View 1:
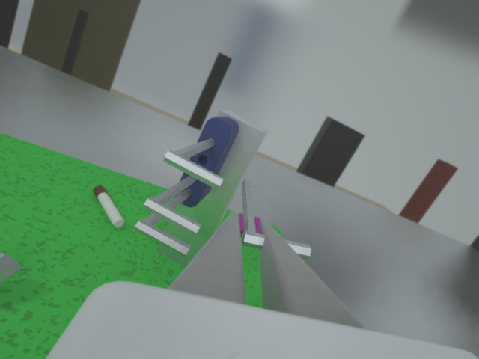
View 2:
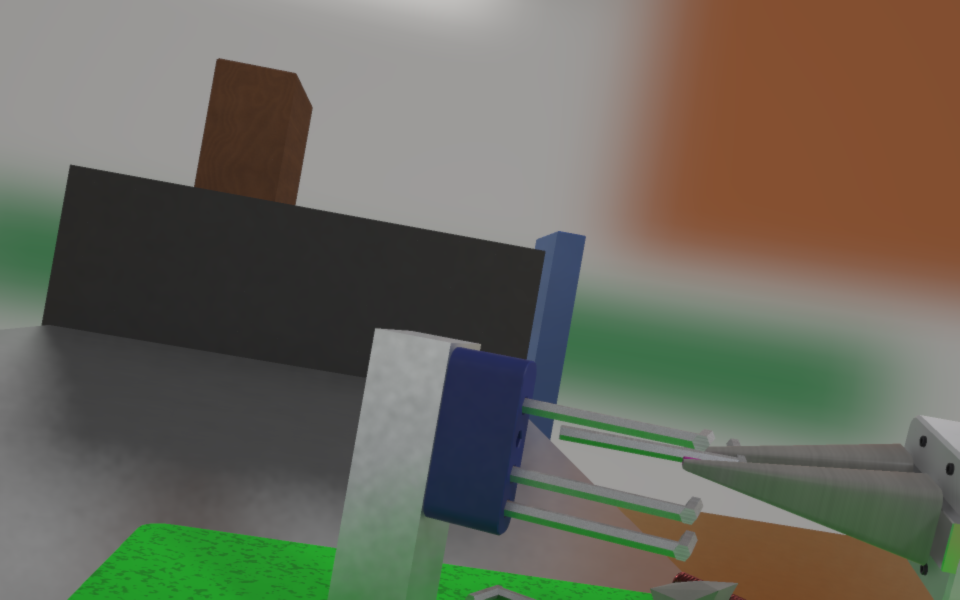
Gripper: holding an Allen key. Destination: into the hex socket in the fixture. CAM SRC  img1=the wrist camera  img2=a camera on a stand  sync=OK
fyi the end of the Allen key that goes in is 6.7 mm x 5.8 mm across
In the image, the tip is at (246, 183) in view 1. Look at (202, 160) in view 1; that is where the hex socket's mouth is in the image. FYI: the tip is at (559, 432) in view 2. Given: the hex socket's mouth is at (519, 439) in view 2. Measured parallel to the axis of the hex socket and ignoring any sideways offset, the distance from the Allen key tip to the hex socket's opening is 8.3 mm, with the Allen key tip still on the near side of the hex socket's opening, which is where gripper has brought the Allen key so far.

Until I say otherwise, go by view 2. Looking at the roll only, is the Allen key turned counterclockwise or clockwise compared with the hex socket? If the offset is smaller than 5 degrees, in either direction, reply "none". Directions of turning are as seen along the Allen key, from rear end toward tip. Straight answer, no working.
counterclockwise

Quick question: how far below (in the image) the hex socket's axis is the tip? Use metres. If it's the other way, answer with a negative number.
-0.0068

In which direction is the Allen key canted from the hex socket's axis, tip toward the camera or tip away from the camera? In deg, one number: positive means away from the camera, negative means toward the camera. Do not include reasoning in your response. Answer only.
-11.5

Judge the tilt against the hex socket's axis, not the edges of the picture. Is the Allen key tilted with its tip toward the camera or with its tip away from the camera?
It's tilted 11.5° with its tip toward the camera.

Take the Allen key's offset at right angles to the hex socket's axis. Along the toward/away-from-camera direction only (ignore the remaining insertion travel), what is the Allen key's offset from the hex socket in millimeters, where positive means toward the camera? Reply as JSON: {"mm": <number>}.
{"mm": -35.9}

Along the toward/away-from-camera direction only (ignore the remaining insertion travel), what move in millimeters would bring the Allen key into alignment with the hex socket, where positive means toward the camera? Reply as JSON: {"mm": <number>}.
{"mm": 35.9}

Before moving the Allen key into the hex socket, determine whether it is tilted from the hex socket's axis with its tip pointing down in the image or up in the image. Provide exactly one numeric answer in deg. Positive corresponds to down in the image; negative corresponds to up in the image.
1.6

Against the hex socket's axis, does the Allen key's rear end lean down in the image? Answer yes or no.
no
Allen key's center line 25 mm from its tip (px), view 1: (247, 196)
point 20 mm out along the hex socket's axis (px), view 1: (194, 165)
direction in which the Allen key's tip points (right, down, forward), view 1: [0.00, -0.31, 0.95]
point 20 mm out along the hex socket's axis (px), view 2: (566, 450)
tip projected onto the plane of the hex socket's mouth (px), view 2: (541, 428)
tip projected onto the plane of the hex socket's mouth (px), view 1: (248, 180)

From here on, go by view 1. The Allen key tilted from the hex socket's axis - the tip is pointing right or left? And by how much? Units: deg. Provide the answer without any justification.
left, 10.5 degrees

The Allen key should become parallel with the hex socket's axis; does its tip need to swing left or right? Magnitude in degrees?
right, 10.5 degrees
